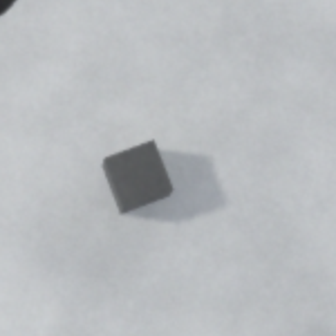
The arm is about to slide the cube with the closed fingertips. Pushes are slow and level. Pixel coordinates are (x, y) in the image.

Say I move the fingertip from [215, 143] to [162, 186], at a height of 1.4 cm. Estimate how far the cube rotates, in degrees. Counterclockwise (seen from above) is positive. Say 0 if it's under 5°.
-37

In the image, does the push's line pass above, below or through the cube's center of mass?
Below it

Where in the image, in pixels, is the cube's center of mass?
[137, 177]
